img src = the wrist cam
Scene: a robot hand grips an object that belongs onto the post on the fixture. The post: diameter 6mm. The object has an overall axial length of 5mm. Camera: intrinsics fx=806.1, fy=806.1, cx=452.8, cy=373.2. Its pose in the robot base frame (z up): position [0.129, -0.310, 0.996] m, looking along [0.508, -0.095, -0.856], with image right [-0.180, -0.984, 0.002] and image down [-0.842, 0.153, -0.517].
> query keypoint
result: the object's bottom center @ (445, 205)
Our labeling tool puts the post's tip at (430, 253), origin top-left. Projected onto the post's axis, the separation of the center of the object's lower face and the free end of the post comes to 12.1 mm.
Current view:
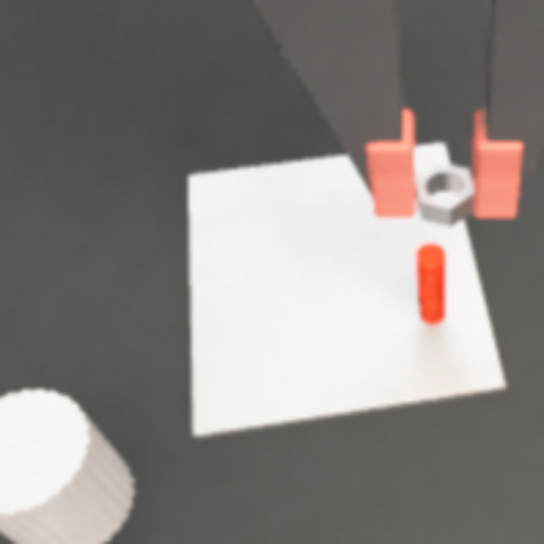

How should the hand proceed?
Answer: Swing the object's top 2° to the right, pivoting on its bottom. Shift the object 3 mm to the left and 1 mm toward the viewer. Then slide it straight on.
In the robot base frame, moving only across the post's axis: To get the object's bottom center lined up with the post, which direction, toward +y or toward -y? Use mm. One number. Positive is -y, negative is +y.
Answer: -3
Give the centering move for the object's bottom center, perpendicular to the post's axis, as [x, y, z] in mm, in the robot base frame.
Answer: [-0.4, 3.0, 0.0]
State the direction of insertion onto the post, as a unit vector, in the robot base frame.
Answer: [0.00, 0.00, -1.00]
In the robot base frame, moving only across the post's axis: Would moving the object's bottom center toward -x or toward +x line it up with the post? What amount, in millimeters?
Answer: 0 mm
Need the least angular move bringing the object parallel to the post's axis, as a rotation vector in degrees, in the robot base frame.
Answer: [2, -1, 0]
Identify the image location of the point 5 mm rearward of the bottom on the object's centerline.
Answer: (444, 185)
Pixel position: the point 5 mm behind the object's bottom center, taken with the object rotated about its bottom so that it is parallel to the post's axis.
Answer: (445, 185)
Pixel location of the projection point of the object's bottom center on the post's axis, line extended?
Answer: (429, 209)
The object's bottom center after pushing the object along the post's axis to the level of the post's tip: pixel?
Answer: (446, 249)
